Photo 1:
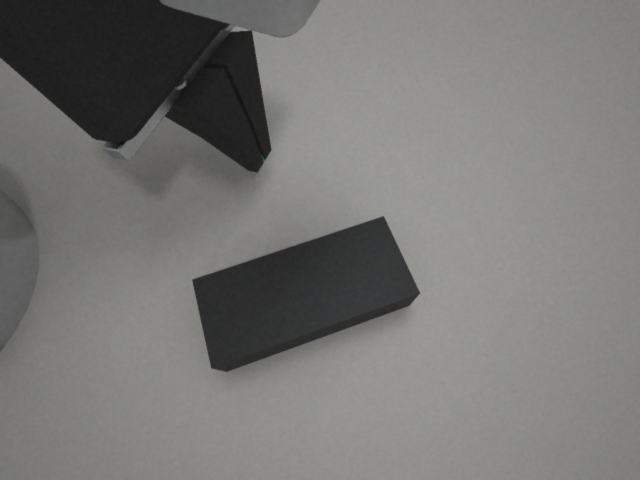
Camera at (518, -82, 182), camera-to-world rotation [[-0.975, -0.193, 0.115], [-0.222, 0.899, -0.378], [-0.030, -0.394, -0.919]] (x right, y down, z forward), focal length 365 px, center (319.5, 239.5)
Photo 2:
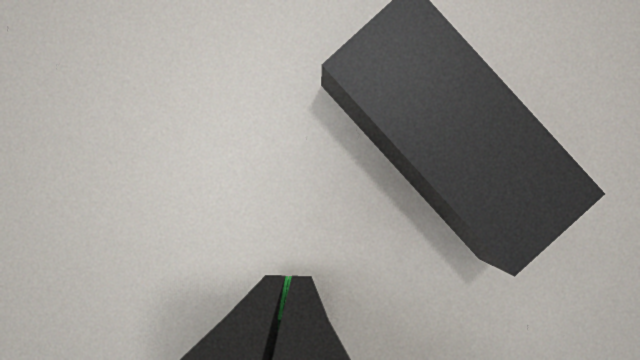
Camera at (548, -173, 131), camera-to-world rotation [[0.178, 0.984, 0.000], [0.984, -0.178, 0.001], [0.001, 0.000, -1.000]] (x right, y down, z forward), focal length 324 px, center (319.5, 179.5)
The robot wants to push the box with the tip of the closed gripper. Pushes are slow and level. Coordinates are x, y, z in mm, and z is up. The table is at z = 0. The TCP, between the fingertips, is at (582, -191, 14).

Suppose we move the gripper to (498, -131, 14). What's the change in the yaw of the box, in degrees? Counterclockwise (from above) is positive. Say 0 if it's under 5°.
-40
